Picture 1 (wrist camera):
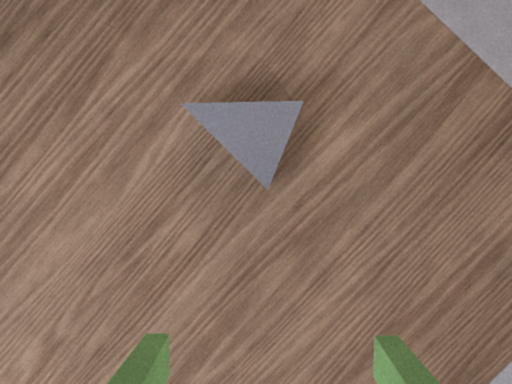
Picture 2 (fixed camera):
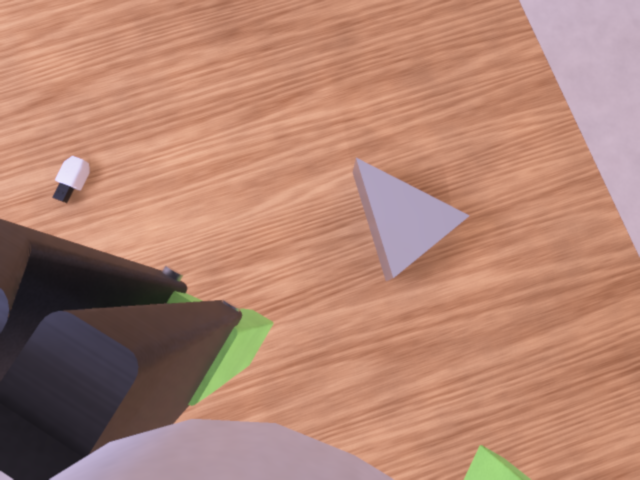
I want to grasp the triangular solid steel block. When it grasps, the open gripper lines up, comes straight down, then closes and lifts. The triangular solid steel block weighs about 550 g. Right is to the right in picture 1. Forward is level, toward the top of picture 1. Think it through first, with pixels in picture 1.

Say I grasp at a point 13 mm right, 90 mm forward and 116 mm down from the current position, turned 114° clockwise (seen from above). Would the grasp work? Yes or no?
Open fingertips: (261, 200) and (309, 91)
Their height above the table: 16 mm
Way in: clear.
The fingers overlap it by 14 mm from their tips.
Width at the pads: 63 mm
Once gripped, the pads press on it head-on.
Weight: about 550 g
Center of mass: (251, 133), 23 mm horizontally from the middle of where it's gripped
The pads can hold that.
Answer: Yes
